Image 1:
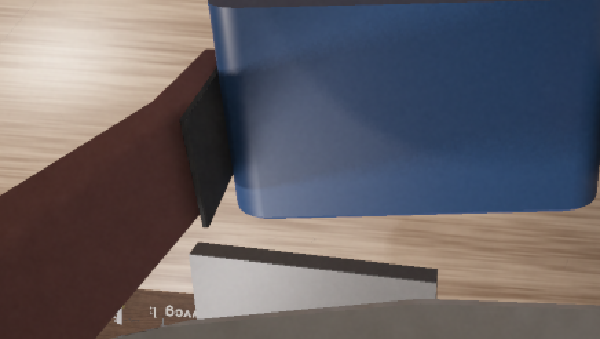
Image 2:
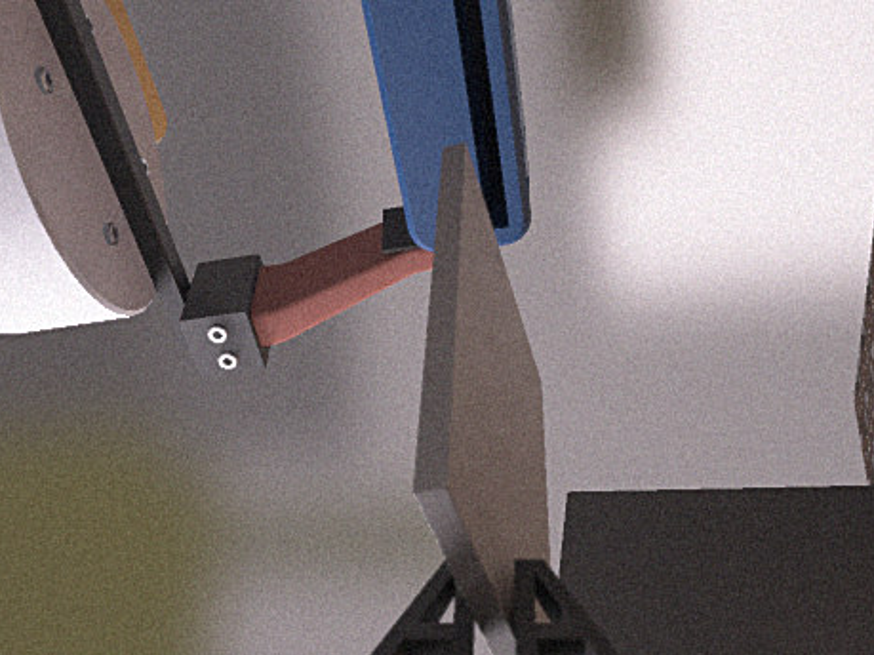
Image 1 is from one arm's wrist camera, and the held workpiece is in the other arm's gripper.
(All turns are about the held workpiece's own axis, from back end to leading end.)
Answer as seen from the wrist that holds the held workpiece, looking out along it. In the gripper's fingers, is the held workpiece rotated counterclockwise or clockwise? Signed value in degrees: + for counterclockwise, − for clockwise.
16
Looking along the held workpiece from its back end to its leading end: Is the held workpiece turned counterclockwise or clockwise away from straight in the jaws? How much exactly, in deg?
counterclockwise, 16°
